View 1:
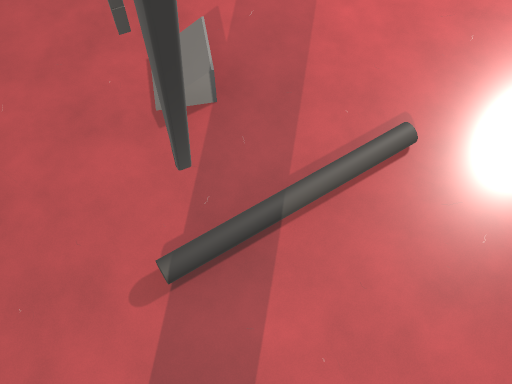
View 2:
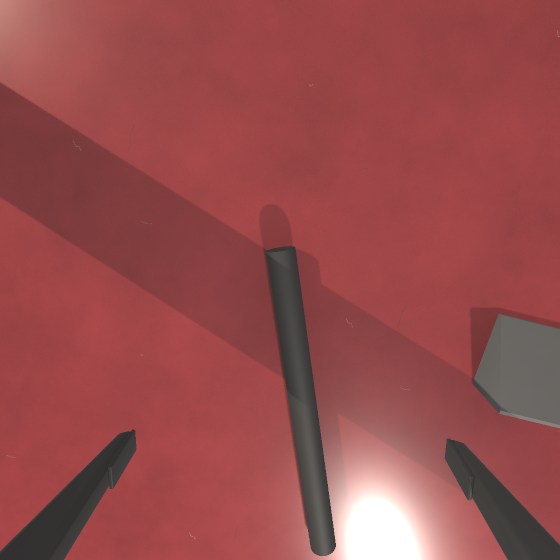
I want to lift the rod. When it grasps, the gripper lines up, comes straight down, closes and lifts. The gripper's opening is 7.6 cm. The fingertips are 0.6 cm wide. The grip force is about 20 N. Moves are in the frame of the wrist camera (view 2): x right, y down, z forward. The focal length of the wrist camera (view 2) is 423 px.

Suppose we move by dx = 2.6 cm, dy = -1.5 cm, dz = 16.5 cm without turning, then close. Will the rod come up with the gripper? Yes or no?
Yes

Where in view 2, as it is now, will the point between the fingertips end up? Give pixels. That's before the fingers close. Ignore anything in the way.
(324, 319)

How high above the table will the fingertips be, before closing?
0.5 cm

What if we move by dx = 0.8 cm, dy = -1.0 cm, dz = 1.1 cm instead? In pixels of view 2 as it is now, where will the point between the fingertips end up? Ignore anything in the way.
(319, 390)

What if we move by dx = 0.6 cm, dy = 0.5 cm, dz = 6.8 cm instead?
(300, 390)

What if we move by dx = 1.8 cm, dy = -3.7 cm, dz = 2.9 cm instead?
(344, 289)
